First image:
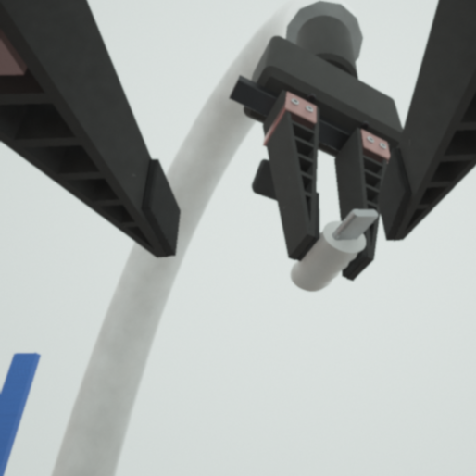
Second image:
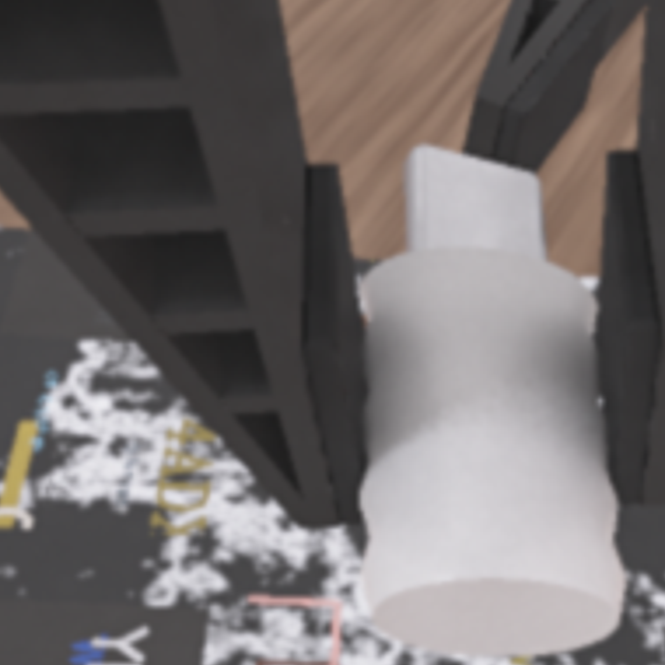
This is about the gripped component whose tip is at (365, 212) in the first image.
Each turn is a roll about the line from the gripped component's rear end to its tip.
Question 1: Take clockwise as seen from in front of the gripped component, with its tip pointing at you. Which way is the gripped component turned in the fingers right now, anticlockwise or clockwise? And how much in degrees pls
27° anticlockwise
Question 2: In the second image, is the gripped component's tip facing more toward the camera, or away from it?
away
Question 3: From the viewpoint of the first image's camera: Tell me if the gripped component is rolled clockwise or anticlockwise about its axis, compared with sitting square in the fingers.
anticlockwise
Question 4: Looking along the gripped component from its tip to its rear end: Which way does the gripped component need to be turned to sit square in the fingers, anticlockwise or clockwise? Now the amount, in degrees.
27° clockwise
